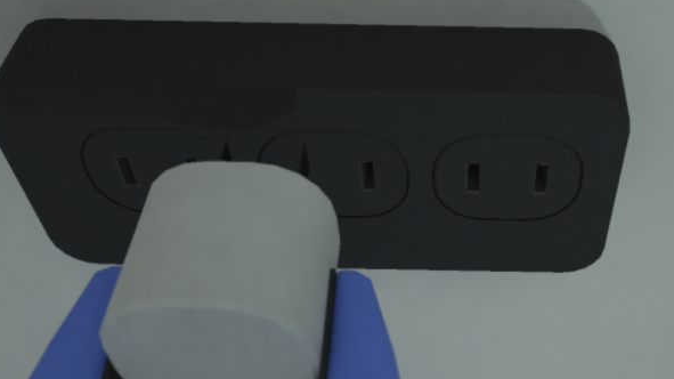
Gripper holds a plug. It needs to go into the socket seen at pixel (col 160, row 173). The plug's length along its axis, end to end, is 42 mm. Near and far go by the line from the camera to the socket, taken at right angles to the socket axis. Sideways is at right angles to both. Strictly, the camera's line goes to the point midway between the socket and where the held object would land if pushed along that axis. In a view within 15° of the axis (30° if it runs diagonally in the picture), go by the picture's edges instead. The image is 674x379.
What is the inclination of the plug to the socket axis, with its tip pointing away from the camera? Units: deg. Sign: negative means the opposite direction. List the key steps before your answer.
Tip at (264, 152)
30 mm back along its center line: (229, 296)
If it were straight, that would be at (230, 296)
The difference has a component of 0.1 px further from the camera
At about 4.19 px/mm, that's 0.1 / 4.19 = 0.0 mm
Its tail end leans asin(0.0 / 30) = 0° that way
So: 0

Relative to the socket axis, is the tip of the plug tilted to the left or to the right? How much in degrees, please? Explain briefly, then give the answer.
Tip at (264, 152)
30 mm back along its center line: (229, 296)
If it were straight, that would be at (230, 296)
The difference has a component of 0.6 px to the left
At about 7.26 px/mm, that's 0.6 / 7.26 = 0.1 mm
Its tail end leans asin(0.1 / 30) = 0° that way
So: 0 degrees

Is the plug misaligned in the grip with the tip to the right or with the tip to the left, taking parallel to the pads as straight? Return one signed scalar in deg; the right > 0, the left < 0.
0

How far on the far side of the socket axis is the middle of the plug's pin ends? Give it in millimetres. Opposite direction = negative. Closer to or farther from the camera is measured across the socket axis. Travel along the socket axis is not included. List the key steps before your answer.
Tip at (264, 152), socket at (160, 173)
Gap along the axis ≈ 10.4 mm
Pushed straight in, it lands at (274, 111)
Its miss has a component of 93.0 px nearer to the camera
Scale that way ≈ 3.96 px/mm
Offset = 93.0 / 3.96 = 23.5 mm
So: -23.5
